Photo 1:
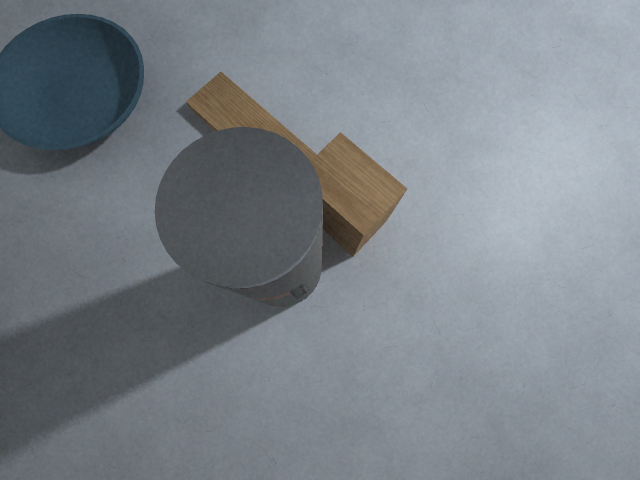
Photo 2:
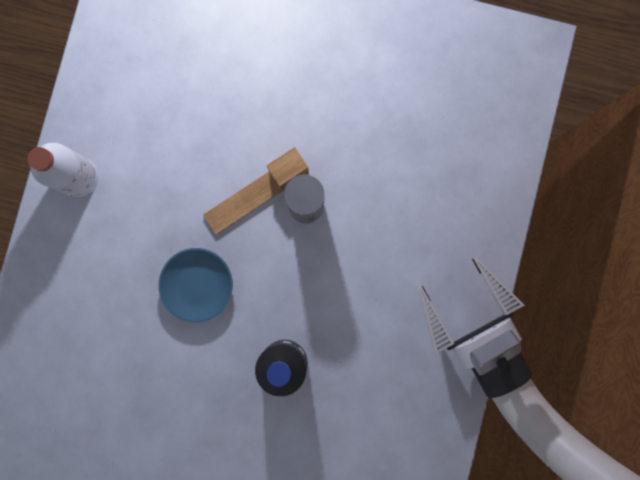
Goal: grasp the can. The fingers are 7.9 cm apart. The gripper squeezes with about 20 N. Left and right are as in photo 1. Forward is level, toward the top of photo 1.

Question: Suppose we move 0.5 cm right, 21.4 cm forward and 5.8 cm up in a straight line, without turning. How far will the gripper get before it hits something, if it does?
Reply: All the way
